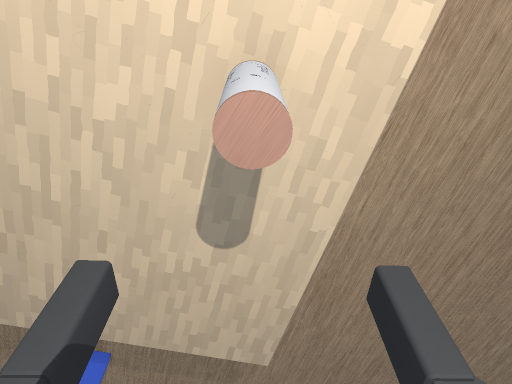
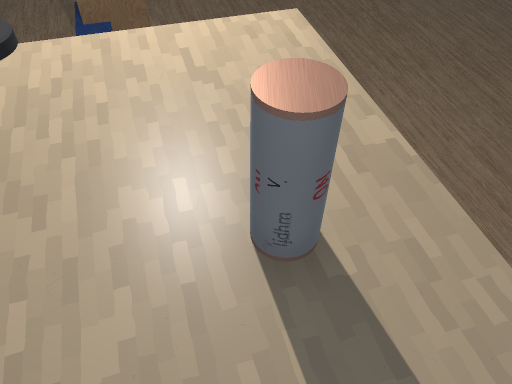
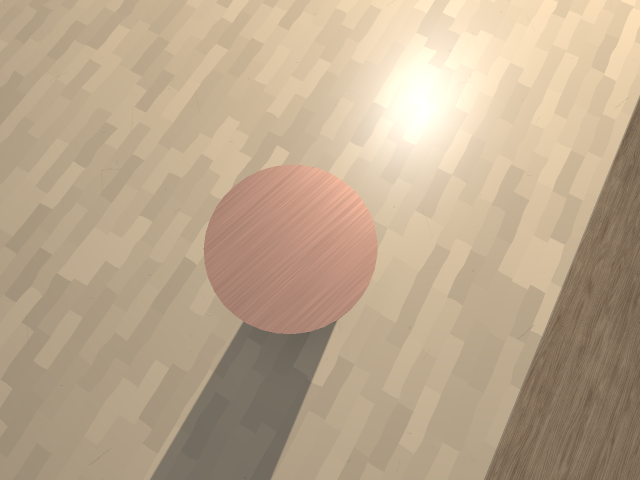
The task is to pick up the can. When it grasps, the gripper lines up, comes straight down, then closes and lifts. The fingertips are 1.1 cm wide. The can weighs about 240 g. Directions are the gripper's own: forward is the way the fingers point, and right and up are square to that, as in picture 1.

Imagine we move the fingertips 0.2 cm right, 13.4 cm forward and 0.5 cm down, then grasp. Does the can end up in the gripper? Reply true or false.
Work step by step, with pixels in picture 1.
Open fingertips: (194, 134) and (306, 137)
Their height above the table: 13.7 cm
Way in: clear.
Between the pads: nothing. They close 0.3 cm short of it.
Answer: false

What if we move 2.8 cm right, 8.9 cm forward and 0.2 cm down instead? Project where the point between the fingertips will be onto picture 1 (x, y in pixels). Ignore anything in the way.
(299, 162)

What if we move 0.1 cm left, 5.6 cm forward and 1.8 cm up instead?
(244, 148)

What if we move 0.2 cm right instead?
(252, 281)
